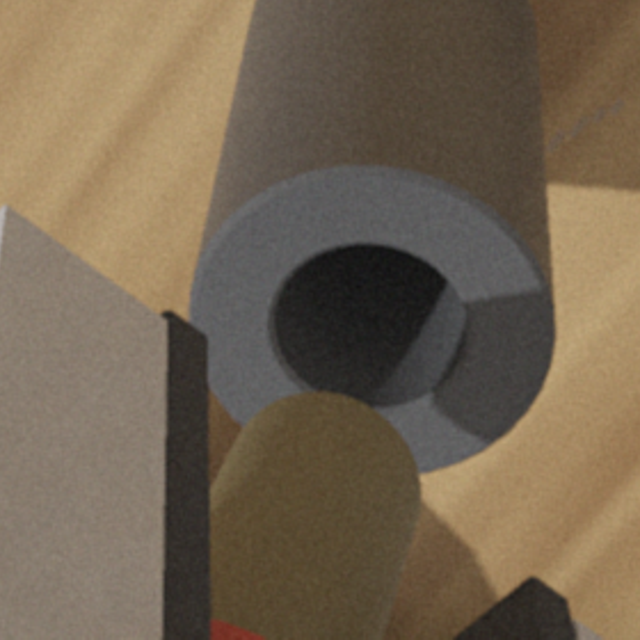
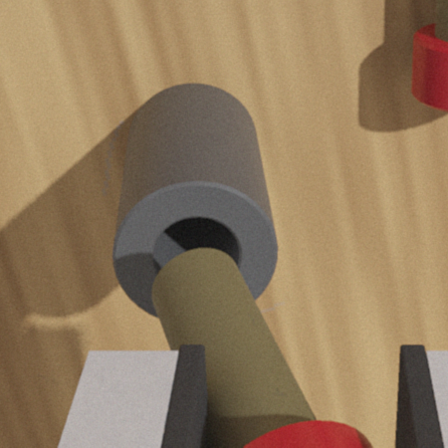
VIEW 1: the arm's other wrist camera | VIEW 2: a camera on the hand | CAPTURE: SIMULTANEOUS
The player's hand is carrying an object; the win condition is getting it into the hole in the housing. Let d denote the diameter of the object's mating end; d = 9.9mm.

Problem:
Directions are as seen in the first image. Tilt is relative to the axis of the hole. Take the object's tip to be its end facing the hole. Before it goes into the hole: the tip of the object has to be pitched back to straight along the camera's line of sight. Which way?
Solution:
Toward the lens
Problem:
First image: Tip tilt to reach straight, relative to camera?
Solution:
13.4° toward the camera.
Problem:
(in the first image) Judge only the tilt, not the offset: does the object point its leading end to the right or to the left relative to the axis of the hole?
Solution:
Right
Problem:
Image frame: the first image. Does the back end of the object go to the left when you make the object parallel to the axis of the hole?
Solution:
No
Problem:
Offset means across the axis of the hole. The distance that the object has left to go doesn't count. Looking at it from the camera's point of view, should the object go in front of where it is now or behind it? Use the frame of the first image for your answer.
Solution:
front
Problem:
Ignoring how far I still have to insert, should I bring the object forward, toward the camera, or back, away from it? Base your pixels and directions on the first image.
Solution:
I should bring it forward.
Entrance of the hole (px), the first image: [370, 330]
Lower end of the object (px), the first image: [324, 486]
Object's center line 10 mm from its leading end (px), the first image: [286, 578]
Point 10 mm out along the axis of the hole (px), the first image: [361, 445]
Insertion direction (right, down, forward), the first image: [0.12, -0.35, 0.93]
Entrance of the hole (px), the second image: [196, 257]
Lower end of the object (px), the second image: [196, 286]
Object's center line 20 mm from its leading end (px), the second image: [253, 416]
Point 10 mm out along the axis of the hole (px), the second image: [197, 303]
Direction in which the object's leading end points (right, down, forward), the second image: [-0.36, -0.41, 0.84]
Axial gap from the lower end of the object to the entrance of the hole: 10.7 mm
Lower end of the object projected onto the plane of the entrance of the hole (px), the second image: [194, 237]
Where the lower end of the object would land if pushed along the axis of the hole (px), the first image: [336, 360]
